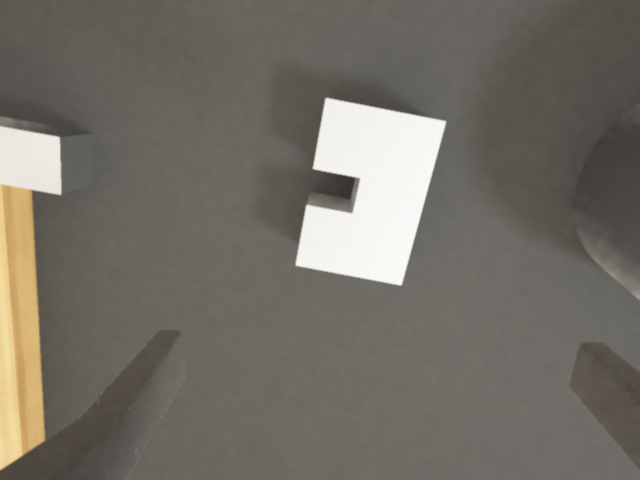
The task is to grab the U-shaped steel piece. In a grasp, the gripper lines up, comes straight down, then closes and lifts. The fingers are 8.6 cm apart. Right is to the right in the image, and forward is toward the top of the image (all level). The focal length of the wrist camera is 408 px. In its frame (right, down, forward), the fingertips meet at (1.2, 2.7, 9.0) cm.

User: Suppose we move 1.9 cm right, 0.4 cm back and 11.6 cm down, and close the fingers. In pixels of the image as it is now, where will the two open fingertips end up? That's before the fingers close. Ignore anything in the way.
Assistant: (305, 225) and (481, 229)

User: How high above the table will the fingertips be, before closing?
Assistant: 0.7 cm

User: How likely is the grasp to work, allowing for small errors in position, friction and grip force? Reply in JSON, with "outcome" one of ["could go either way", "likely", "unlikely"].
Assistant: {"outcome": "could go either way"}
